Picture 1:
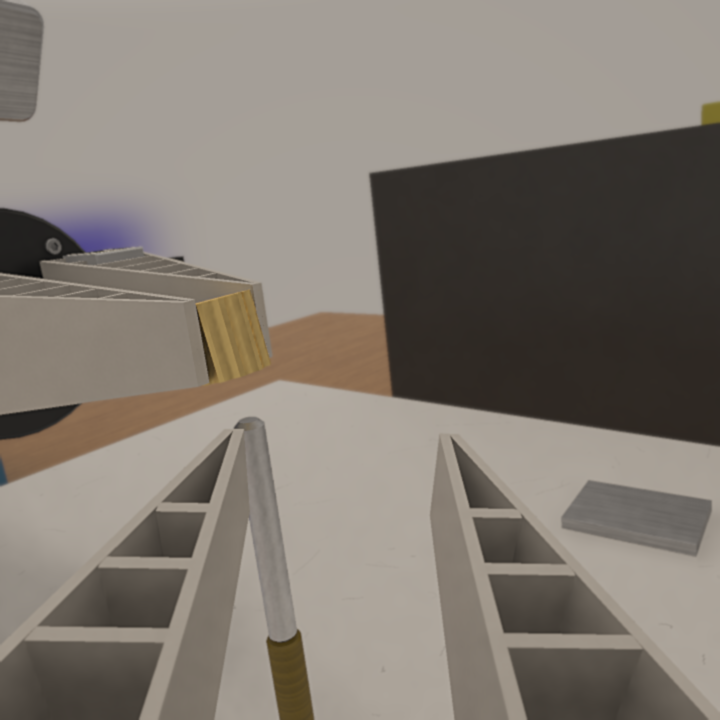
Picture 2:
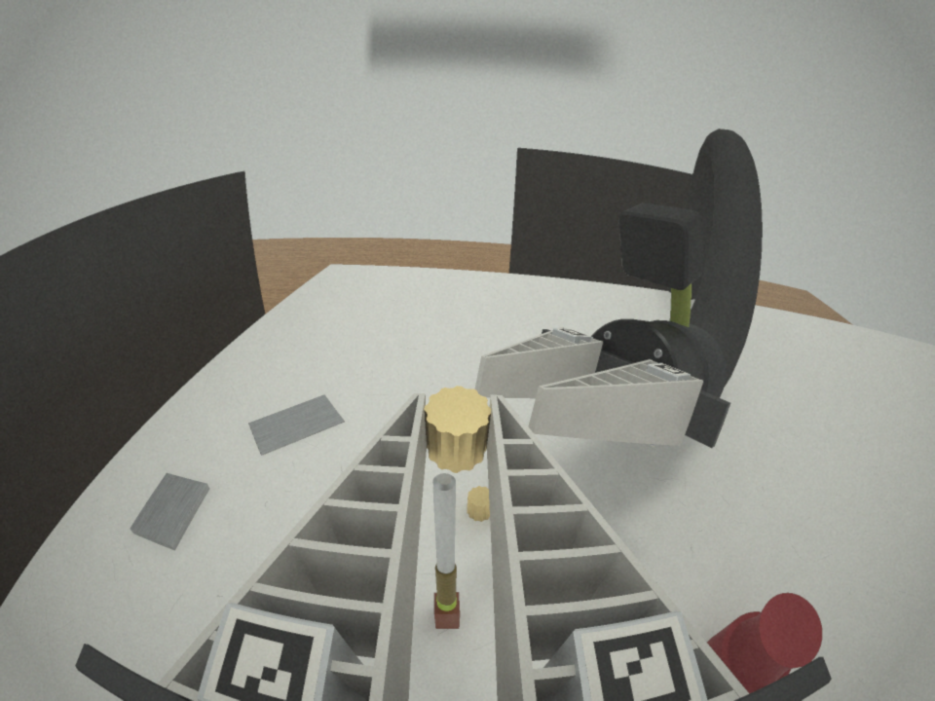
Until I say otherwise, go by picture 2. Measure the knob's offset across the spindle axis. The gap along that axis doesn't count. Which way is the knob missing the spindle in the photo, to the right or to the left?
It's missing it to the right.

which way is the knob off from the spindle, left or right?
right

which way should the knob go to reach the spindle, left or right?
left

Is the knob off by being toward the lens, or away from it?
Away from the lens, 1.4 mm.

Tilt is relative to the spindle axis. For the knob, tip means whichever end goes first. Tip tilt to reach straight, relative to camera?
9° toward the camera.

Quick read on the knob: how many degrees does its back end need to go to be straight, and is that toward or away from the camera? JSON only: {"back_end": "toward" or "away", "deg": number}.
{"back_end": "away", "deg": 9}
